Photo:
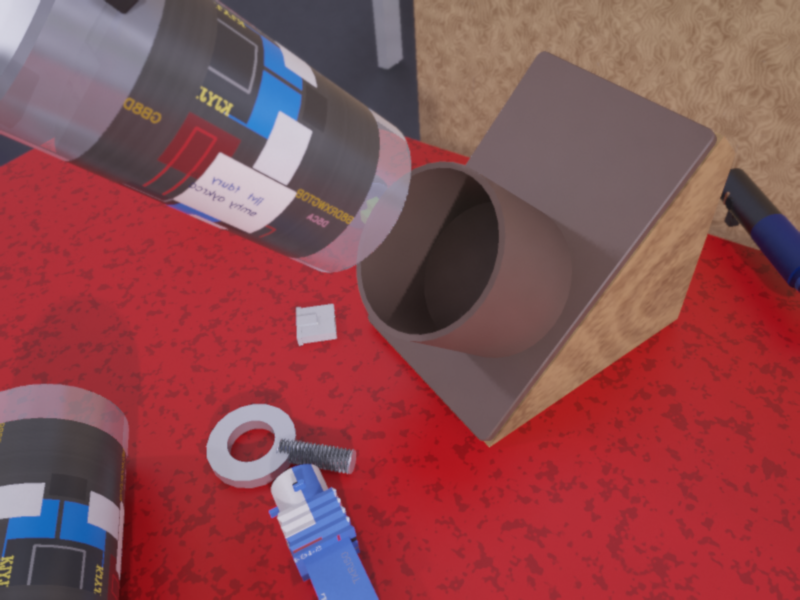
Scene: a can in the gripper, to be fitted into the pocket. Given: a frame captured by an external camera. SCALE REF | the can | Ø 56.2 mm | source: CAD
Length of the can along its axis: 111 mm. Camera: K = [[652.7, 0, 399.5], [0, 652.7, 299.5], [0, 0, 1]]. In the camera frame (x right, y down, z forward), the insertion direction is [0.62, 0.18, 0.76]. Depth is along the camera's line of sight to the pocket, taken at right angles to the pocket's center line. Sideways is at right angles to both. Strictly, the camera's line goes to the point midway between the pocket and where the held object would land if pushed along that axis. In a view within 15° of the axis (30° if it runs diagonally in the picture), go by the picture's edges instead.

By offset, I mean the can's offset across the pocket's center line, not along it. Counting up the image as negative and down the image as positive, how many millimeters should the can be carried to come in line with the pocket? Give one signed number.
+7.2 mm
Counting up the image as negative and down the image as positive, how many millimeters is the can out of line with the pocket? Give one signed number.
-7.2 mm
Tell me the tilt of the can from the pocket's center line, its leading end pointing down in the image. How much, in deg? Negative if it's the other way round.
4.6
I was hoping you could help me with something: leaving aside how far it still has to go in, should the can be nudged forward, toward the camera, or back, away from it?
forward
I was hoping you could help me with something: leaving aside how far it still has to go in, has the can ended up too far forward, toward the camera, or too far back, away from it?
back
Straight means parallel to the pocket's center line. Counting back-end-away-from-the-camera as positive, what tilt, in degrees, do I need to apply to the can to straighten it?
-6.1 degrees
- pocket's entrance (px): (424, 250)
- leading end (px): (353, 198)
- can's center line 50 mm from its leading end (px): (234, 131)
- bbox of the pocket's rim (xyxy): [361, 168, 498, 334]
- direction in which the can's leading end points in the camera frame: [0.66, 0.29, 0.69]
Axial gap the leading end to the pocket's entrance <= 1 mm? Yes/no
no
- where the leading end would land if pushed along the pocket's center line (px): (395, 216)
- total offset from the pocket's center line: 20.8 mm
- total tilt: 7.7°
